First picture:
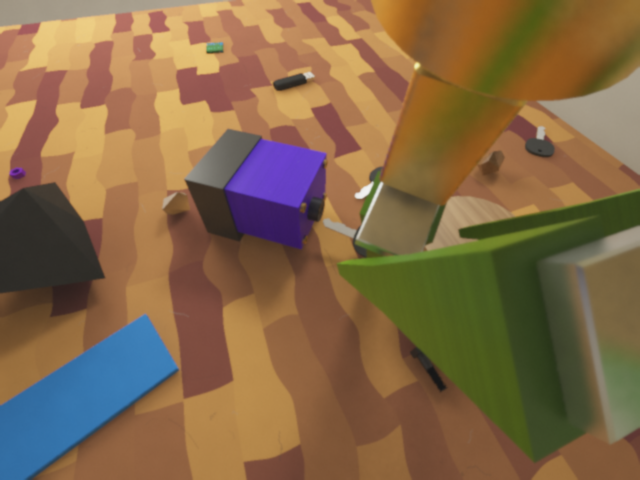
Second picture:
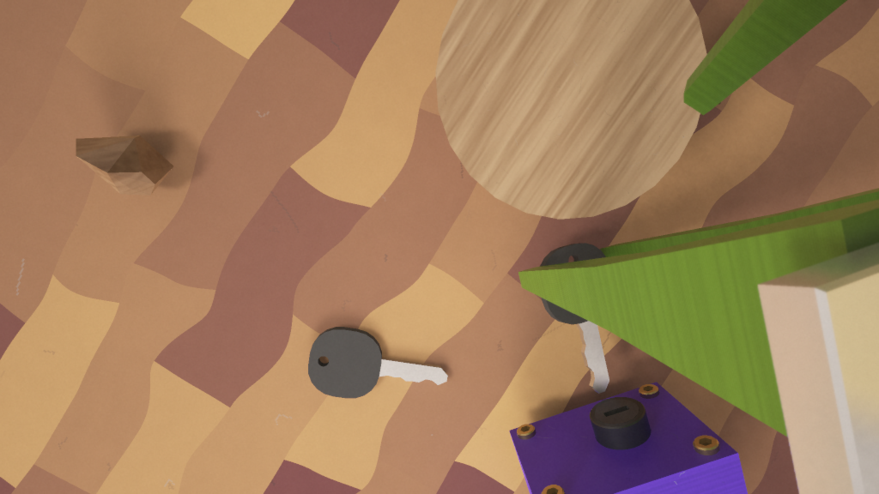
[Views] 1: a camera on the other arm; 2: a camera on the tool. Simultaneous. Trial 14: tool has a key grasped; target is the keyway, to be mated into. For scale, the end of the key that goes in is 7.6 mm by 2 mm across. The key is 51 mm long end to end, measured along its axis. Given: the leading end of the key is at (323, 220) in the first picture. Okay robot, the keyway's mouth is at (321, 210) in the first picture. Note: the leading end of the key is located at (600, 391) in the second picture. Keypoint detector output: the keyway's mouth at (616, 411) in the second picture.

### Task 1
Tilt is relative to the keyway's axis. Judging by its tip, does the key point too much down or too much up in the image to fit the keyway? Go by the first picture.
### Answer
up

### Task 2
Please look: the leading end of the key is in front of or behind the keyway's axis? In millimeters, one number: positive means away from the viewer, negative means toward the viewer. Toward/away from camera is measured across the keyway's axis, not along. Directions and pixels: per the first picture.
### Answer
9

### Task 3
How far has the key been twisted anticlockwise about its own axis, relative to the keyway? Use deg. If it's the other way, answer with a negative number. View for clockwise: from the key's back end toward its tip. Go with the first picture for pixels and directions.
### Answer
16

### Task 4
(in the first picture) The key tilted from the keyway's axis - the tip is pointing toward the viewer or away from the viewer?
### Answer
Toward

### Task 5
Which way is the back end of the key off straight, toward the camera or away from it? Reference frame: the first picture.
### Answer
Away from the camera, by 2°.
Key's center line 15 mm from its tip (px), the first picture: (342, 228)
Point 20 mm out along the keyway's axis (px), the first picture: (348, 217)
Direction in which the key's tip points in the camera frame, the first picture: [-0.91, -0.39, 0.15]
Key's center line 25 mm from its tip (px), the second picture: (584, 321)
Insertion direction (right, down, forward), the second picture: [0.31, 0.93, 0.17]
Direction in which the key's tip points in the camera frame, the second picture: [0.23, 0.97, 0.06]
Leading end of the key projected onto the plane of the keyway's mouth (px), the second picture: (601, 395)
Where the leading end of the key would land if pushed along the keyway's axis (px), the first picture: (321, 220)

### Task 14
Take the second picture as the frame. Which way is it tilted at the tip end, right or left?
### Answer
left

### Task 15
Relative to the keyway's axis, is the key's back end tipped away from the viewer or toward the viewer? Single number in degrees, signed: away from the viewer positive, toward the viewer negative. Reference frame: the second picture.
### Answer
8

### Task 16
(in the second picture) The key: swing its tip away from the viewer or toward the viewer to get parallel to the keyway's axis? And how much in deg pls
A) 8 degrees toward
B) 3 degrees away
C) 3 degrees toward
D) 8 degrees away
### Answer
D

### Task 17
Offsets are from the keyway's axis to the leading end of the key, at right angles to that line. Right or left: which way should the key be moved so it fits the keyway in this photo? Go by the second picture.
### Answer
right

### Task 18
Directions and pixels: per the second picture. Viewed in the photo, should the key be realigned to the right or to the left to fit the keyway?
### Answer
Right
